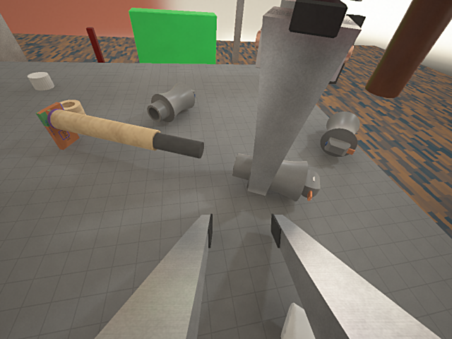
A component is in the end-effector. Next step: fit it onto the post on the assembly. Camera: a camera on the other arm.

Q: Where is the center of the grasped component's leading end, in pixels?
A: (235, 164)
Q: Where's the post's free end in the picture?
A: (201, 150)
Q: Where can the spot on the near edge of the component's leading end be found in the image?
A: (234, 164)
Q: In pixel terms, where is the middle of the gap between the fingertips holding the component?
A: (260, 174)
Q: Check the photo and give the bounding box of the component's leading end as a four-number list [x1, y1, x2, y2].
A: [232, 153, 238, 175]
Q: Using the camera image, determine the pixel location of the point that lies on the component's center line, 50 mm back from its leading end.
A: (293, 179)
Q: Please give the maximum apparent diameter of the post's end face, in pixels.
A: 17 px
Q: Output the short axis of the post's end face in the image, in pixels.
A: 4 px
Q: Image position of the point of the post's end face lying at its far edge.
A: (203, 150)
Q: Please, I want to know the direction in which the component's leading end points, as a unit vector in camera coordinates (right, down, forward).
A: [-0.96, -0.25, 0.15]
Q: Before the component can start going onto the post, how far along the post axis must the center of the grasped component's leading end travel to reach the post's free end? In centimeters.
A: 2.97 cm
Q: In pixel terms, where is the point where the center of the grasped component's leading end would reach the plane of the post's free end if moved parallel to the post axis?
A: (202, 157)
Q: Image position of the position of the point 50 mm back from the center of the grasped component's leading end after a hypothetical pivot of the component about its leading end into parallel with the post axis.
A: (294, 177)
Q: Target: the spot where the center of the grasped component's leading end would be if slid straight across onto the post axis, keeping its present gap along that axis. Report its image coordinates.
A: (236, 157)
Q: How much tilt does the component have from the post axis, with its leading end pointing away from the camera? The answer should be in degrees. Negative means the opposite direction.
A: 2
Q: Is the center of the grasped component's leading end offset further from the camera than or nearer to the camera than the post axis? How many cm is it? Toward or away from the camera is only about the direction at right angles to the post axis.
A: Hard to tell from this view: somewhere between 0.20 cm further and 1.60 cm further. A closer look or another angle would help.
